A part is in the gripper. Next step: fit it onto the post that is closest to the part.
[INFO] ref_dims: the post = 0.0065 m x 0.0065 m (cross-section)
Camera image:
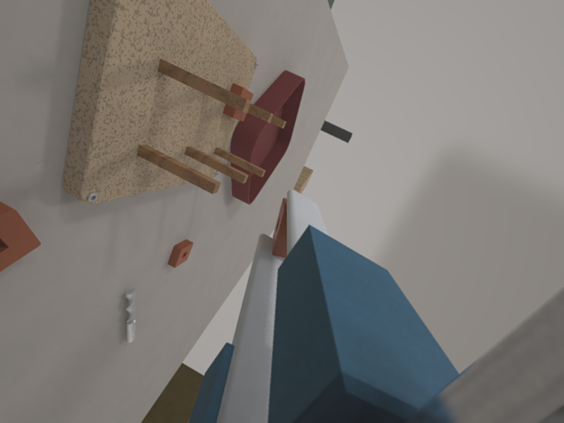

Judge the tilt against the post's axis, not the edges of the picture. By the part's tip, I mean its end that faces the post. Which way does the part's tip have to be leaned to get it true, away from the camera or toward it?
Away

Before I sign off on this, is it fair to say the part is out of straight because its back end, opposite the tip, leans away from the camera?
Yes

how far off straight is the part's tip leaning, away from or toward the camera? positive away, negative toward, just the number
-10°

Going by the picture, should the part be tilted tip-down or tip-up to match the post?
tip-up

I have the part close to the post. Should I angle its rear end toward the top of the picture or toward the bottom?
Bottom

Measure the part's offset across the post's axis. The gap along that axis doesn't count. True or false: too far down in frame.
True

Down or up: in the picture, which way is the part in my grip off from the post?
down

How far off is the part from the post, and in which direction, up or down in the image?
2.4 mm down
